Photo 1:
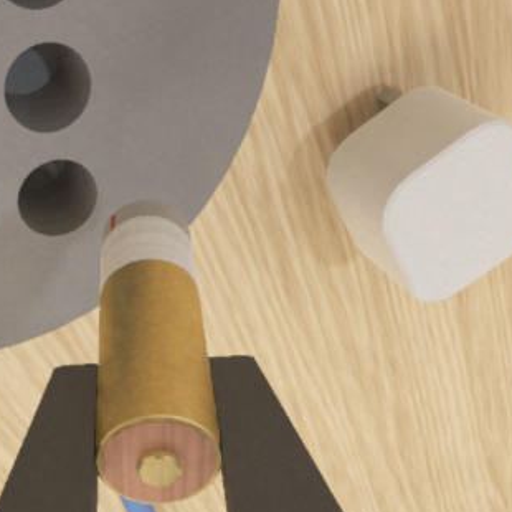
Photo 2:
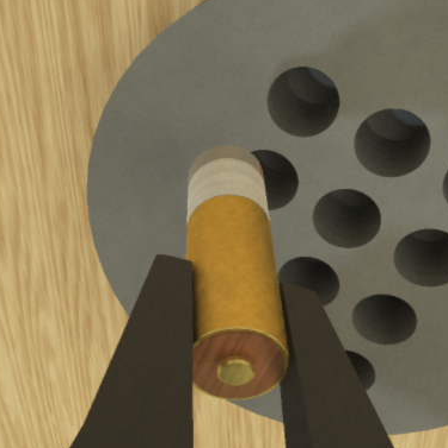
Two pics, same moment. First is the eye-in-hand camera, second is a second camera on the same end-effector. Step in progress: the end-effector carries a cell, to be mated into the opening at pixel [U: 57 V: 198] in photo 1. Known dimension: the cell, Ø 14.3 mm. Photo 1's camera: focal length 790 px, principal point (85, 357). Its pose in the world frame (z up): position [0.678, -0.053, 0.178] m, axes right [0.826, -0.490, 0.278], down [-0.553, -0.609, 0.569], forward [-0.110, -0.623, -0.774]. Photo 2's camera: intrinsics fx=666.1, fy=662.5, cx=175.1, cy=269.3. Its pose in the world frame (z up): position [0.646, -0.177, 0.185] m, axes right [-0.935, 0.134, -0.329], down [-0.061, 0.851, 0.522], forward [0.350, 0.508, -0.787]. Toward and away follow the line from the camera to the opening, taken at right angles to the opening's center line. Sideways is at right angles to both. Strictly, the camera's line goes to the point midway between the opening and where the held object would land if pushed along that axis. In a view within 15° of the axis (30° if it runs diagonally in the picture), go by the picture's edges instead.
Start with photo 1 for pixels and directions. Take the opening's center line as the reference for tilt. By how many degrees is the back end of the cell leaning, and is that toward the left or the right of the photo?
18°, toward the left.
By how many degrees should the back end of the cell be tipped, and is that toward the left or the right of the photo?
18°, toward the right.
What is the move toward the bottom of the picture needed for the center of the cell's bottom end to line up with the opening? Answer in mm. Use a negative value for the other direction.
+7
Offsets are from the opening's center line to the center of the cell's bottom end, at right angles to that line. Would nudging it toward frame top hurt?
Yes
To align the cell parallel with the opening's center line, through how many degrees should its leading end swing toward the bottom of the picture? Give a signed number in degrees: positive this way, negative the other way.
+2
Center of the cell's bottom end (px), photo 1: (145, 239)
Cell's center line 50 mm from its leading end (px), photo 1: (158, 464)
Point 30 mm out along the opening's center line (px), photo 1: (102, 272)
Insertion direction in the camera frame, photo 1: [-0.28, -0.57, 0.77]
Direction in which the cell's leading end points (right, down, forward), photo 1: [0.03, -0.62, 0.78]
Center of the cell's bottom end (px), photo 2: (225, 177)
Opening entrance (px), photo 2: (302, 102)
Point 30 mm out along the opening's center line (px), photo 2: (274, 153)
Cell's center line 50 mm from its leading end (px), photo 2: (235, 367)
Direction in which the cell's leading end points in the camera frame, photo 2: [0.03, -0.62, 0.78]
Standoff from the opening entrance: 34 mm
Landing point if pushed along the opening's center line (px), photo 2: (264, 117)
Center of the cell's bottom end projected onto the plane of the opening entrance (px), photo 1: (87, 160)
